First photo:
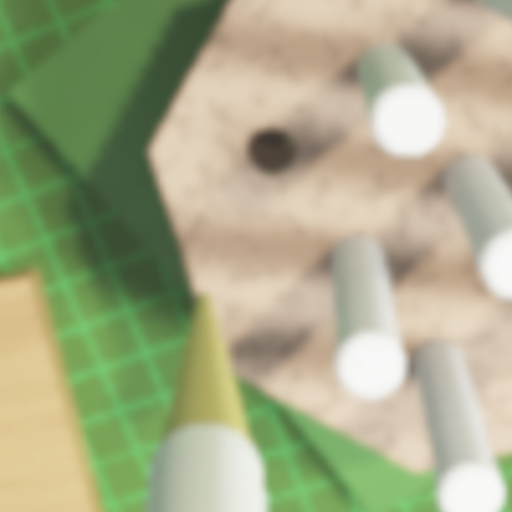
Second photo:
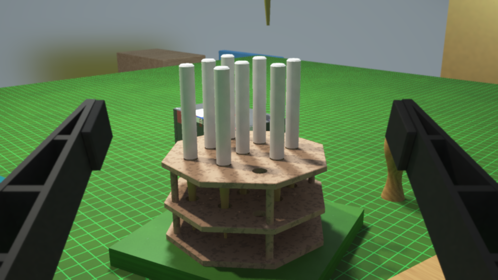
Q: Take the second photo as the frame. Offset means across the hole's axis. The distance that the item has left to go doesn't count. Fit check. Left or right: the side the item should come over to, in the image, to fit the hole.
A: Left
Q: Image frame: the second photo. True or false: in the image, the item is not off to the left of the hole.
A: True
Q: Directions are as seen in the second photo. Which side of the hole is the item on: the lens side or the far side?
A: the lens side
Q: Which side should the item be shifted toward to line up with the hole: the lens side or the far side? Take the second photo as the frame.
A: the far side
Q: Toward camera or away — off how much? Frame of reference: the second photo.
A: 4.0 mm toward the camera.
